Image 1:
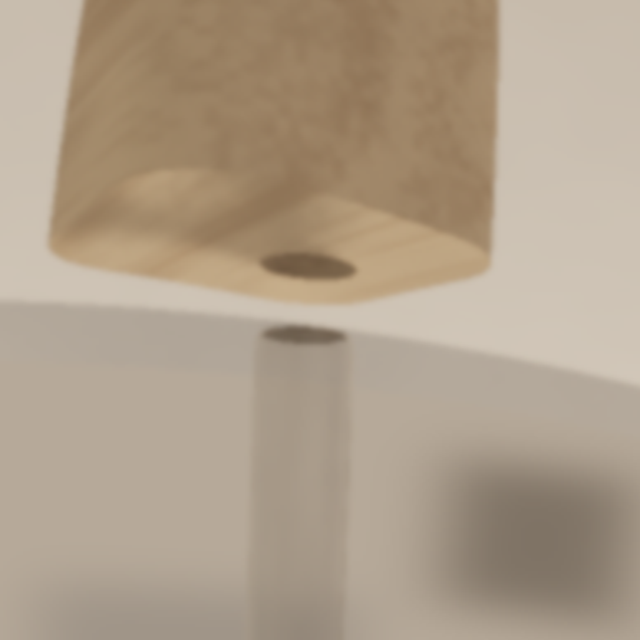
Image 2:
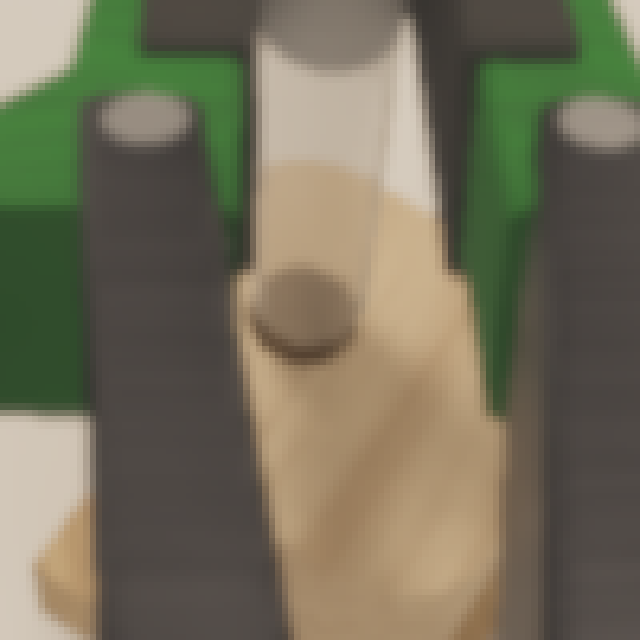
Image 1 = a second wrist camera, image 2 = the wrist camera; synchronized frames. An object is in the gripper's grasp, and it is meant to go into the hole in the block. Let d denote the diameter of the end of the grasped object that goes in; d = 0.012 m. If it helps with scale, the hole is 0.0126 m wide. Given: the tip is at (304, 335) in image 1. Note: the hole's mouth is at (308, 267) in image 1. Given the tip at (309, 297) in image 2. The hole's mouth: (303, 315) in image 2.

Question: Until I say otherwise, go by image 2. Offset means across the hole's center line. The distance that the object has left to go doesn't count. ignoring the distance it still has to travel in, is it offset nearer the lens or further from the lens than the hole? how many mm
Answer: nearer the lens, 3.2 mm
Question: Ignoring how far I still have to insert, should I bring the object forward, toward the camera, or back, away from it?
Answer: I should bring it back.
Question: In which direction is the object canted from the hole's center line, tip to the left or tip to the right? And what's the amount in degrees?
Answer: 2 deg right
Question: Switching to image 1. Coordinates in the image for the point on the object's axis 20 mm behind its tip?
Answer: (299, 493)
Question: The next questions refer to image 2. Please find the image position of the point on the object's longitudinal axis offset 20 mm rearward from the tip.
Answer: (317, 199)
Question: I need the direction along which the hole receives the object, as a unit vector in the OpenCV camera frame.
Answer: [-0.06, 0.56, 0.83]
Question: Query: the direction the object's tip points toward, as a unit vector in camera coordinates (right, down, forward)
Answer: [-0.01, 0.55, 0.84]
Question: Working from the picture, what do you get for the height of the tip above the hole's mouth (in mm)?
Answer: 9.9
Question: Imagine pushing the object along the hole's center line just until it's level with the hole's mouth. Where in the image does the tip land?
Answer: (301, 340)
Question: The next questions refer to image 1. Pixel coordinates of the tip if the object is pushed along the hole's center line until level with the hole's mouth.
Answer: (310, 260)
